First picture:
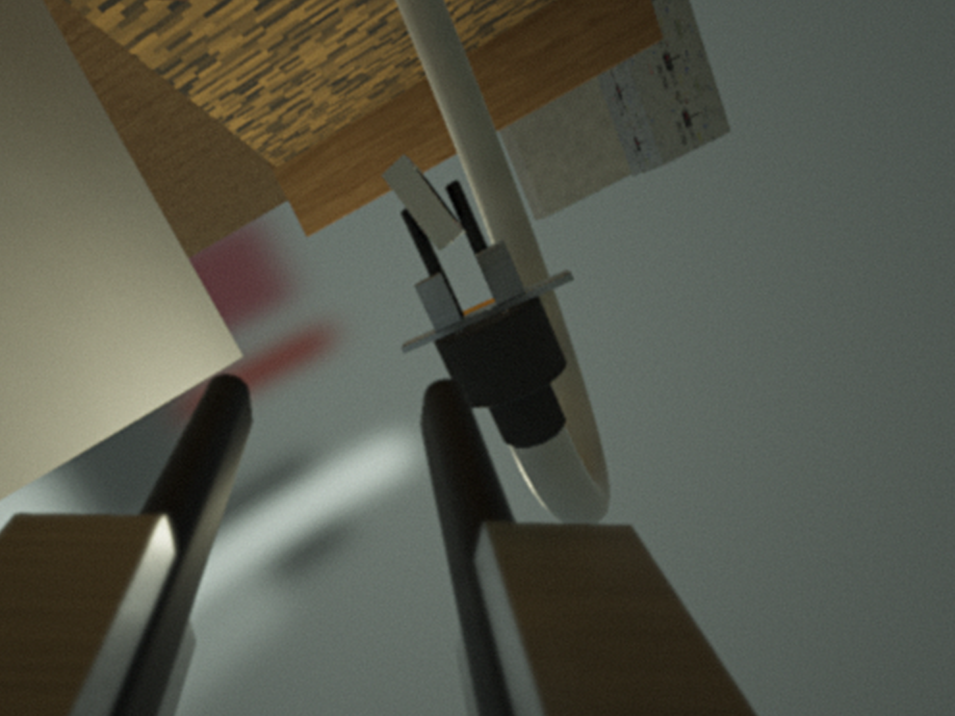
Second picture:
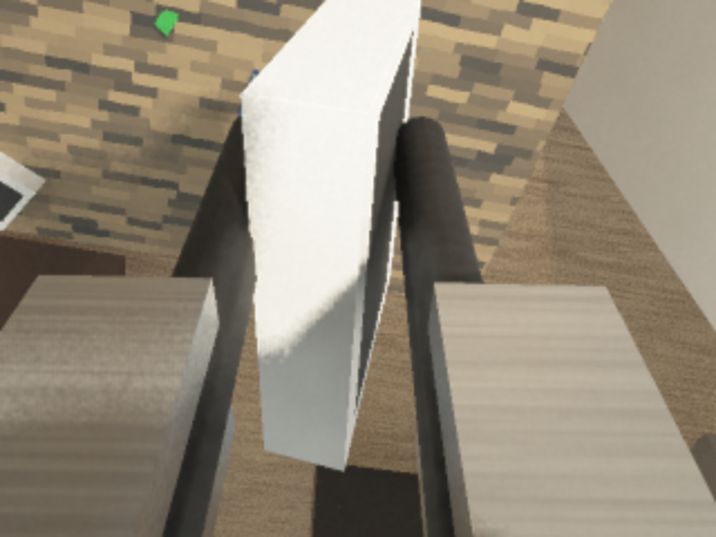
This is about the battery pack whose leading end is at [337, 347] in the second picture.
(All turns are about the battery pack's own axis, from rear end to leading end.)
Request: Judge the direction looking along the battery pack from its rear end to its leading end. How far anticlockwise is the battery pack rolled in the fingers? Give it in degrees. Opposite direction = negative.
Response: -12.4

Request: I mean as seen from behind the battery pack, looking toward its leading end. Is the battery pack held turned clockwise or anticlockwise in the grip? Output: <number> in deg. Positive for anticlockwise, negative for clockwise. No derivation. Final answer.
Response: -12.4
